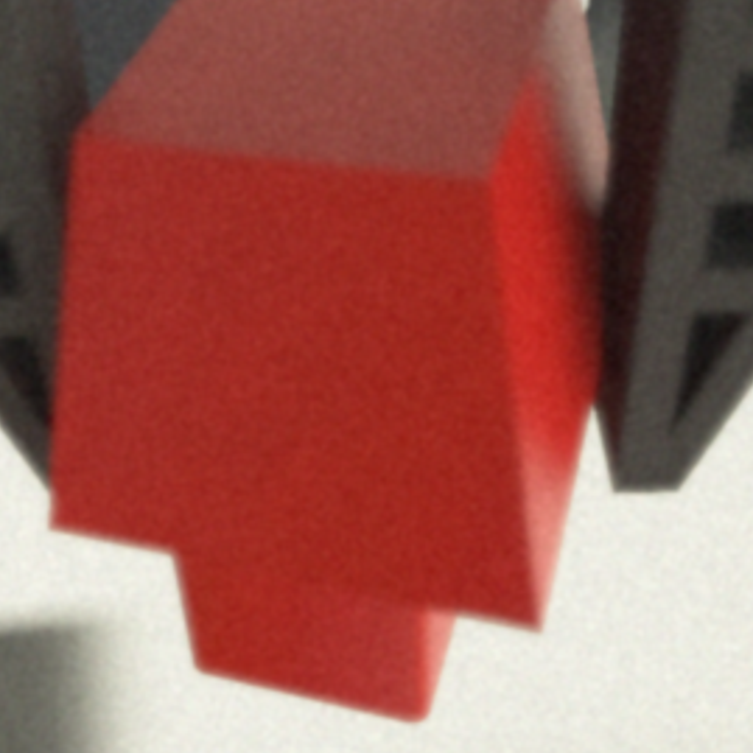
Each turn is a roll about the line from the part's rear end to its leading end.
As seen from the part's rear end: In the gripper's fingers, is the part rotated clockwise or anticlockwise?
clockwise
